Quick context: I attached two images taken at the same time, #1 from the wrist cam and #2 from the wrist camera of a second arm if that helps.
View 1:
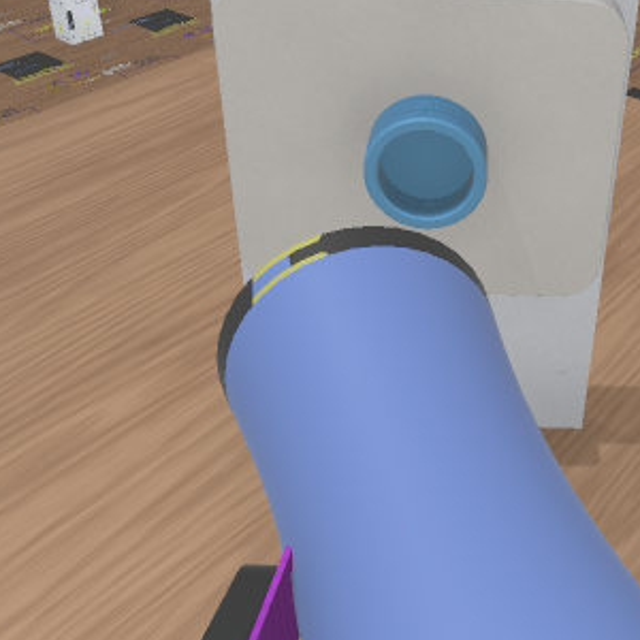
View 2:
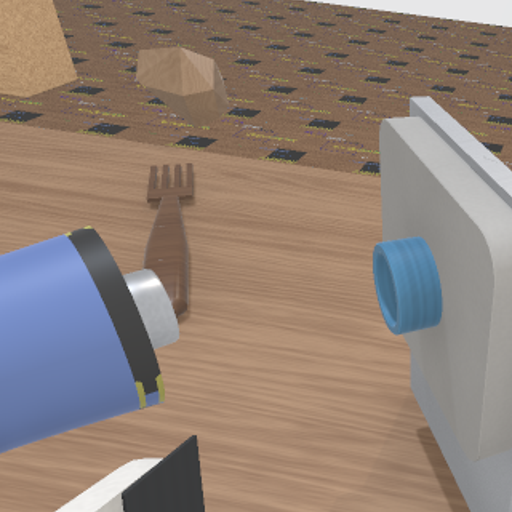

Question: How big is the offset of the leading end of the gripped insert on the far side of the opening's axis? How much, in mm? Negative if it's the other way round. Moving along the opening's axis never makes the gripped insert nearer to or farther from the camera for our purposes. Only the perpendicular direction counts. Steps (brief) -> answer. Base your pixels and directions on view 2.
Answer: View 2: tip at (163, 304), opening at (385, 289)
View 1: tip at (349, 320), opening at (425, 176)
Let g be the gap along the axis, d the offset away from view 2's camera, and s the offset downward in view 2
s ≈ -4.9 mm
In view 2 it looks 40.6 mm out along the axis: 0.98 g + 0.22 d = 40.6
In view 1 it looks -7.9 mm across the axis (right is positive): -0.77 d + 0.64 s = -7.9
Solving: g = 40.0 mm, d = 6.2 mm
Answer: 6.2
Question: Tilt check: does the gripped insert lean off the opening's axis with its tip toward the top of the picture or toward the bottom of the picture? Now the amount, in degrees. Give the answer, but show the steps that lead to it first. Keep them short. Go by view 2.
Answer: Tip at (163, 304)
20 mm back along its center line: (34, 345)
If it were straight, that would be at (33, 327)
The difference has a component of 18.1 px toward the bottom of the picture
At about 5.88 px/mm, that's 18.1 / 5.88 = 3.1 mm
Its back end leans asin(3.1 / 20) = 9° that way, so its tip points toward the top of the picture
Answer: 9 degrees up
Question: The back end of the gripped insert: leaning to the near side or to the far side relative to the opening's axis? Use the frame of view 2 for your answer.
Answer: near side
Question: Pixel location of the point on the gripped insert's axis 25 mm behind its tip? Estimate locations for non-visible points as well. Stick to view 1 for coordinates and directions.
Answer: (397, 443)
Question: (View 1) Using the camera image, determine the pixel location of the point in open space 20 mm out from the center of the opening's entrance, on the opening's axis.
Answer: (419, 242)
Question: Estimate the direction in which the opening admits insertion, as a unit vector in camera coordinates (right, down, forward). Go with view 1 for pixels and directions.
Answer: [-0.04, -0.62, 0.78]
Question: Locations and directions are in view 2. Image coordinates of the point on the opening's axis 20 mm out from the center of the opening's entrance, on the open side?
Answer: (284, 308)
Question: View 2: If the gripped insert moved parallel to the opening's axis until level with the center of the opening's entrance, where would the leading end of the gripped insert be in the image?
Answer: (374, 267)
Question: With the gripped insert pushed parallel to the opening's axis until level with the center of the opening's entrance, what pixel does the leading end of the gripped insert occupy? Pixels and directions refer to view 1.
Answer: (375, 171)
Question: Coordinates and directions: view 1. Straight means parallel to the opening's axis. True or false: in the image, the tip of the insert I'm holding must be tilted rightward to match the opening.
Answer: True
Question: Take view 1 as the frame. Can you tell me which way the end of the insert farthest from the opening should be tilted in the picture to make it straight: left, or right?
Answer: Left
